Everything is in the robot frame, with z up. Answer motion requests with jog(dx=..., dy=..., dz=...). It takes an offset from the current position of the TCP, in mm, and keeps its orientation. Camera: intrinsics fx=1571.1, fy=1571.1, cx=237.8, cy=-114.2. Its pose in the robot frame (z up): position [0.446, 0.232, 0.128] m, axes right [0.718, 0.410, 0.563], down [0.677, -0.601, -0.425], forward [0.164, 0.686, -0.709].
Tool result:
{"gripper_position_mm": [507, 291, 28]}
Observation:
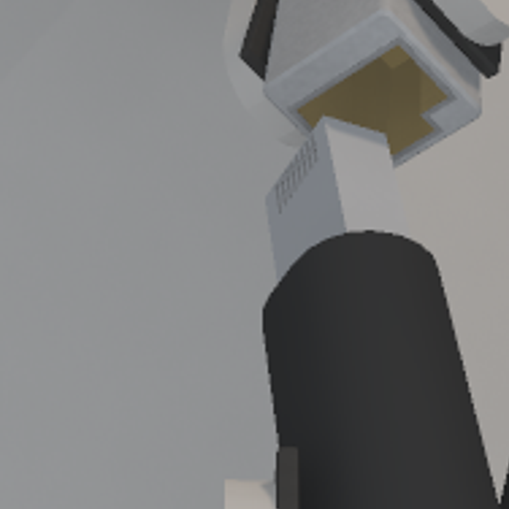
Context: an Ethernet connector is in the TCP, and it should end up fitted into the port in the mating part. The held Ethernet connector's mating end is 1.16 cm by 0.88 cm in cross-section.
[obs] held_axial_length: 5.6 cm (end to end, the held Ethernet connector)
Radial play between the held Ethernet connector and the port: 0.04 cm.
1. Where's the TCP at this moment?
[507, 291, 28]
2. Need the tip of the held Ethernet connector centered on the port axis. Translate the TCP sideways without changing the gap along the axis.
jog(dx=0, dy=2, dz=6)
